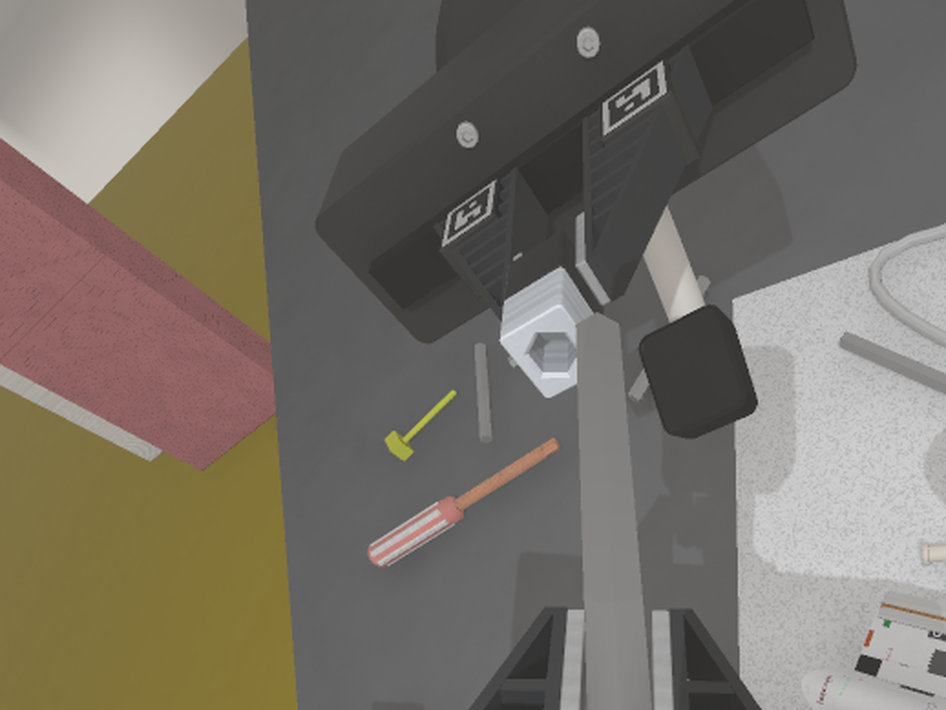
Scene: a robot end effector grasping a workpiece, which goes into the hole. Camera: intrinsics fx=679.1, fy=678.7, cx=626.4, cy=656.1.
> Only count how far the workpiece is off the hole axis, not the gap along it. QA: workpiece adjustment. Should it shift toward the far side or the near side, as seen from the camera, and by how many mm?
Far side, 5.9 mm
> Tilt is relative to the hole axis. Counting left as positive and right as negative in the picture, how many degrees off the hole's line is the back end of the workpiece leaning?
-2°
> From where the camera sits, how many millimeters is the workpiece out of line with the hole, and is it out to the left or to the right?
8.0 mm, to the right
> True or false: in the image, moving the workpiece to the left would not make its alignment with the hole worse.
True
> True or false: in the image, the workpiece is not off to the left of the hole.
True
